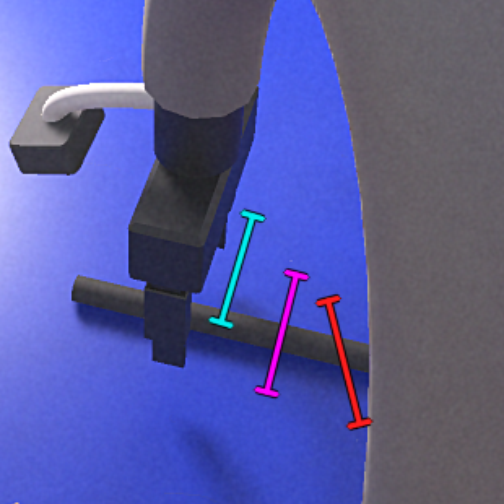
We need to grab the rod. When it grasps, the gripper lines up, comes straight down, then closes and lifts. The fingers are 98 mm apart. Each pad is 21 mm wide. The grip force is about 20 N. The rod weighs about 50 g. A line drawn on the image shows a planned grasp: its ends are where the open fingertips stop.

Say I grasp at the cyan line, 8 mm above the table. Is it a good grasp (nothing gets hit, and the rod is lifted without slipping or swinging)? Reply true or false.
false
